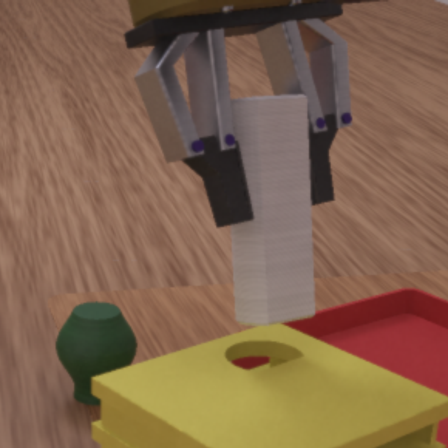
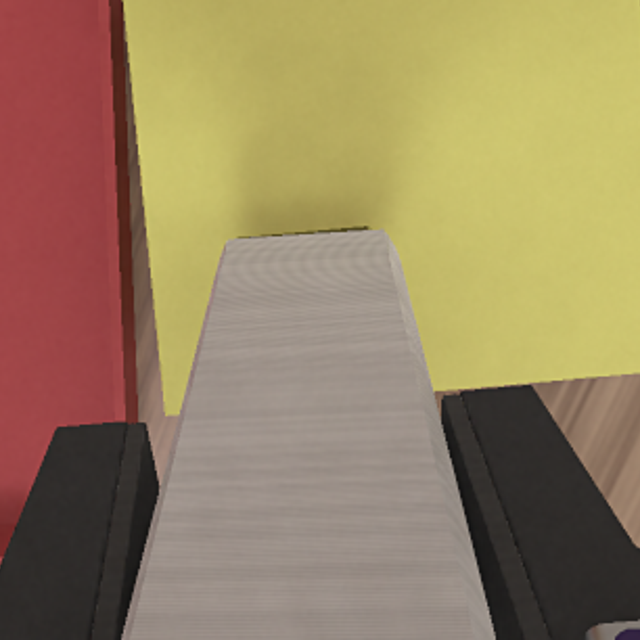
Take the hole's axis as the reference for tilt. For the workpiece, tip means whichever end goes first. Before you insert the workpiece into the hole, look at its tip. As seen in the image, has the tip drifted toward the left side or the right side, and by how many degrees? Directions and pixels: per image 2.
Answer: The right side, 3.4 degrees

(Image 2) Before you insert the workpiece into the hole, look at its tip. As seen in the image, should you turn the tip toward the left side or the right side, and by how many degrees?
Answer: The left side, 3.4 degrees

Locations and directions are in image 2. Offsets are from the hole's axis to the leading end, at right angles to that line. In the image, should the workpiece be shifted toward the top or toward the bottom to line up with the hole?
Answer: Toward the bottom

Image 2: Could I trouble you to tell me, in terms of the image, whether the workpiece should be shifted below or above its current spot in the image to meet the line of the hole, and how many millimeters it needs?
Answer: Below, 4.4 mm

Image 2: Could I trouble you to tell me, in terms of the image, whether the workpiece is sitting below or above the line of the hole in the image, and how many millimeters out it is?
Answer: Above, 4.4 mm

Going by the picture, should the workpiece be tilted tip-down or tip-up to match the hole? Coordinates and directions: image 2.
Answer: tip-down
